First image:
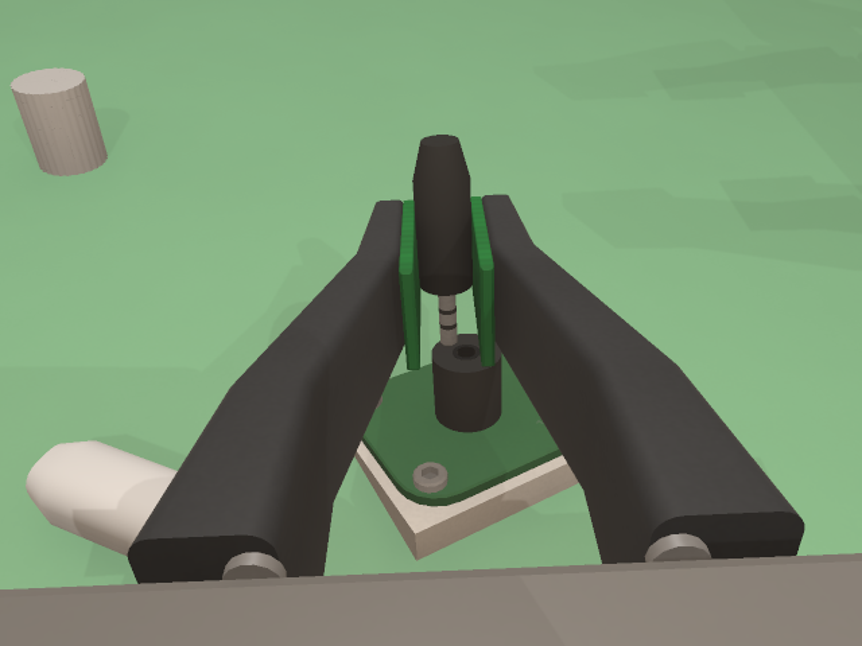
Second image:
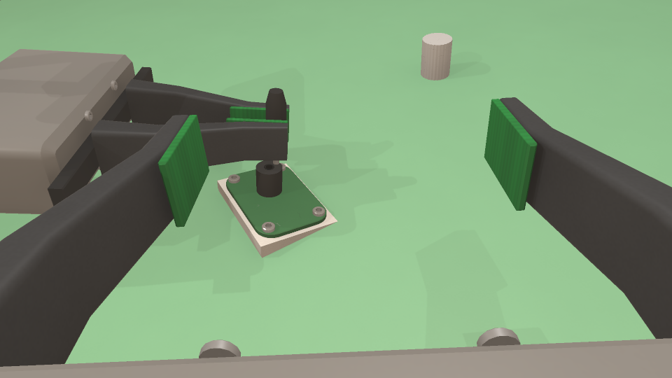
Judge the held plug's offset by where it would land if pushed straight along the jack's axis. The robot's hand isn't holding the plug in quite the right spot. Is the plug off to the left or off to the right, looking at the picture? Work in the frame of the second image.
It's off to the right.

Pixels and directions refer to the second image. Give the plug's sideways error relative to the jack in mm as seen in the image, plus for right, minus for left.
+4 mm

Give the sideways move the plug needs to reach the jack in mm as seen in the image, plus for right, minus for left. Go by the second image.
-4 mm

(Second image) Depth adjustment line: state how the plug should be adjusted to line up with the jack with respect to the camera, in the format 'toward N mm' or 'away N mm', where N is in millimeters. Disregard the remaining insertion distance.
toward 3 mm

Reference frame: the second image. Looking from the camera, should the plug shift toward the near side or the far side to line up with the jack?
Near side

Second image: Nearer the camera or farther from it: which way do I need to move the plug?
Nearer the camera.
